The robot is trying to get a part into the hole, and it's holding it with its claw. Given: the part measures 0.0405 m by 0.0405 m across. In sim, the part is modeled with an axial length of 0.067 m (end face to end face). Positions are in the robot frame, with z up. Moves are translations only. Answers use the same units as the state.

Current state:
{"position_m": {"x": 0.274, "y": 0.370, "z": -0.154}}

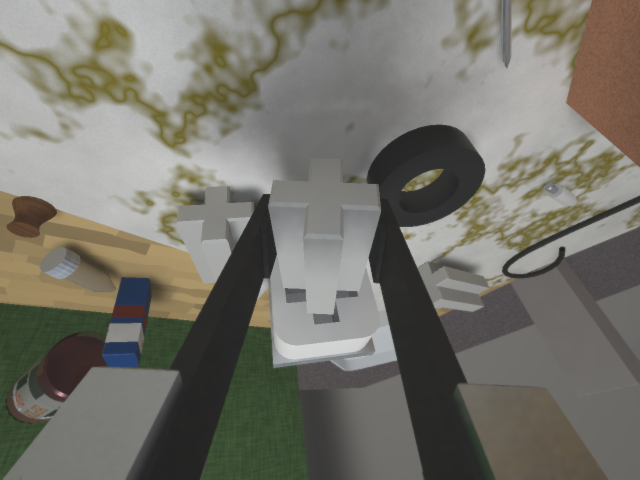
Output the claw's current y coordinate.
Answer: 0.370
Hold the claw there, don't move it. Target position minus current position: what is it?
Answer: {"x": 0.000, "y": 0.000, "z": 0.000}
